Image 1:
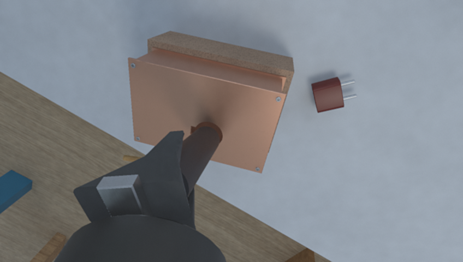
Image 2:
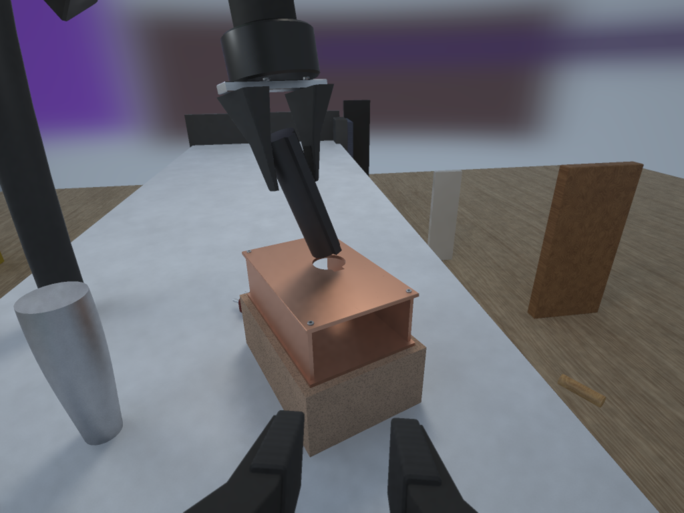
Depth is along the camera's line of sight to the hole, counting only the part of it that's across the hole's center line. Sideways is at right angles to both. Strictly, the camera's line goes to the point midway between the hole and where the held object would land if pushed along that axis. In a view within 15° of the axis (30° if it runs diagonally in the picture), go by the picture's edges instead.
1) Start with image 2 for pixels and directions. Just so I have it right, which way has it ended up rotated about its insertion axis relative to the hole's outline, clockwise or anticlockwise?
Anticlockwise
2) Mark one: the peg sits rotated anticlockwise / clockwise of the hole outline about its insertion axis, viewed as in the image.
anticlockwise
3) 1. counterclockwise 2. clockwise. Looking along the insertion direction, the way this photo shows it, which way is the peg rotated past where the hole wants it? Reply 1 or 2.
1
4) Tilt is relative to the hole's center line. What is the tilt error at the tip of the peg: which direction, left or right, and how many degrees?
Right, 18°
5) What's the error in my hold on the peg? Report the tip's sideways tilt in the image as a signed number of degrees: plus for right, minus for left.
18°
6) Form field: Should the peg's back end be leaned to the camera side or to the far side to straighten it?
The back end should be leaned 8° to the far side.
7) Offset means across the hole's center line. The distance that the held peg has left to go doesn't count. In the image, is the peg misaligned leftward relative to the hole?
Yes
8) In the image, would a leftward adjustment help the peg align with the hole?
No
